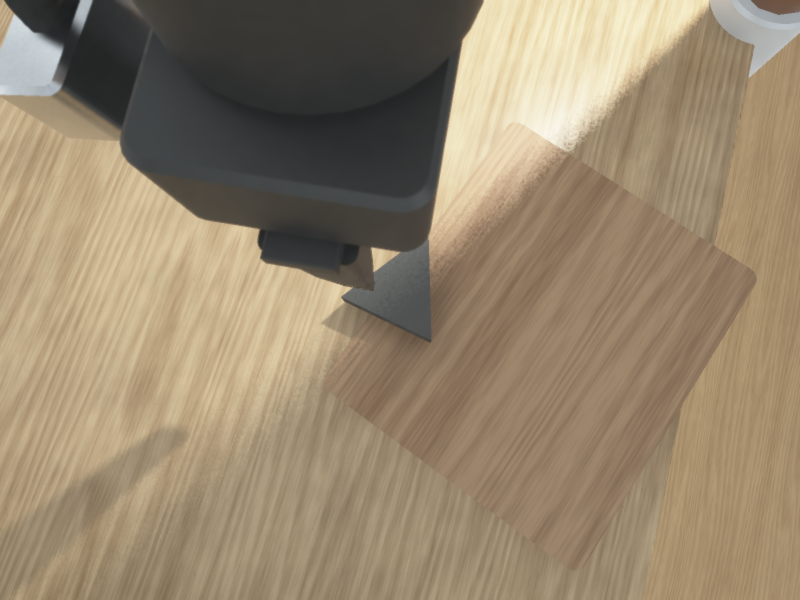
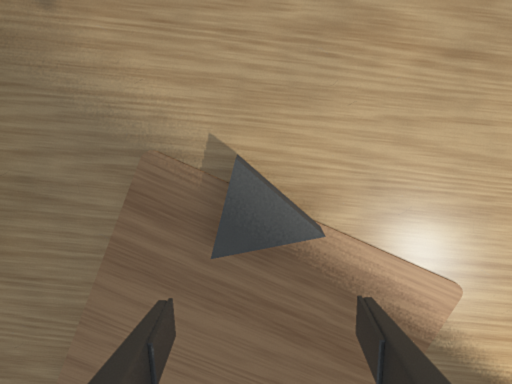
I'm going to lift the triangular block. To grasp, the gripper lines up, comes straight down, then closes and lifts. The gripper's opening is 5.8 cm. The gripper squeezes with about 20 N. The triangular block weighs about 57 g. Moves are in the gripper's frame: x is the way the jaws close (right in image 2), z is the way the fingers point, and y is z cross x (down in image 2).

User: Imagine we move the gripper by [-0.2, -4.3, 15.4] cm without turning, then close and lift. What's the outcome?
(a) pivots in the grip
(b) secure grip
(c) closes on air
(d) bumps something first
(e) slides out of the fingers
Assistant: c

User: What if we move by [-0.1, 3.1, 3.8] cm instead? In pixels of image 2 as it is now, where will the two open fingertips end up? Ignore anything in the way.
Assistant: [197, 328] and [327, 326]

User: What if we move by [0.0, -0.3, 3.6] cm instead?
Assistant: [195, 261] and [334, 259]

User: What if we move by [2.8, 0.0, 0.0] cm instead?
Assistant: [262, 315] and [445, 313]

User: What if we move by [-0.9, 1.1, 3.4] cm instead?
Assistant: [174, 294] and [311, 292]

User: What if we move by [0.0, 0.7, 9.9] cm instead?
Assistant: [214, 230] and [311, 229]

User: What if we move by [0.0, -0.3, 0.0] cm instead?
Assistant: [174, 309] and [356, 306]

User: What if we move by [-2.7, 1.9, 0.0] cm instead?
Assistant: [98, 368] and [270, 366]

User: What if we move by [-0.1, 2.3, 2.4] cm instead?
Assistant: [191, 332] and [335, 330]
